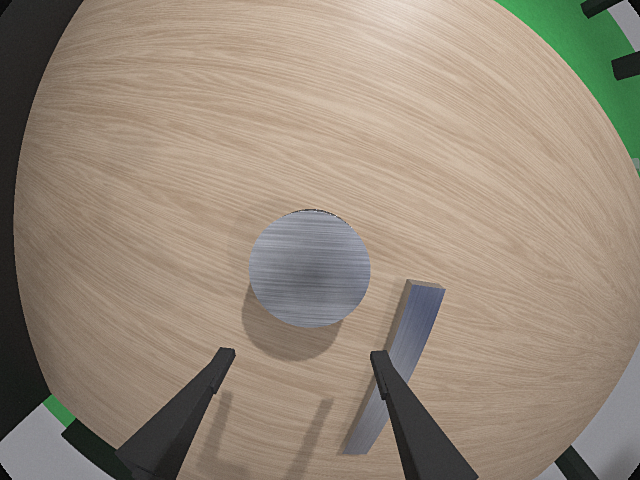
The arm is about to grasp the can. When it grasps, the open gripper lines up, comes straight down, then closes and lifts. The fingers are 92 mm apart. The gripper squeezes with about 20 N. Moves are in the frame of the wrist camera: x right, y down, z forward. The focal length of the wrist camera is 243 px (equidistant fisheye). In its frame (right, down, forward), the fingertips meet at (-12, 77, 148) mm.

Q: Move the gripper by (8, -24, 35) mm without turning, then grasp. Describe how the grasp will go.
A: It slips out as the fingers close.
